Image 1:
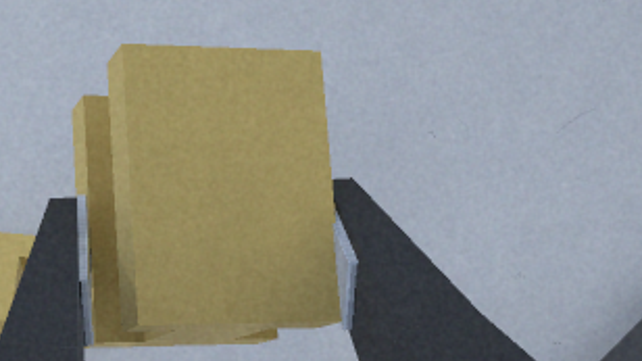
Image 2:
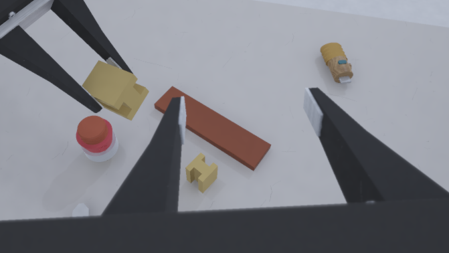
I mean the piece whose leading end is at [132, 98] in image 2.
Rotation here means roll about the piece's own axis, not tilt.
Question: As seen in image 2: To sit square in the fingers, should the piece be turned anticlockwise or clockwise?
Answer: clockwise

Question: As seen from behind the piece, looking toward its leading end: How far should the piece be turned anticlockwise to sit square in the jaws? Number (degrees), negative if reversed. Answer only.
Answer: 16

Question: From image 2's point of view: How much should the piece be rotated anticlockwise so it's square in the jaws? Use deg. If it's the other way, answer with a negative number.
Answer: -16

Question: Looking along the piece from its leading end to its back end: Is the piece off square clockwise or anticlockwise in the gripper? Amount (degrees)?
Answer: anticlockwise, 16 degrees
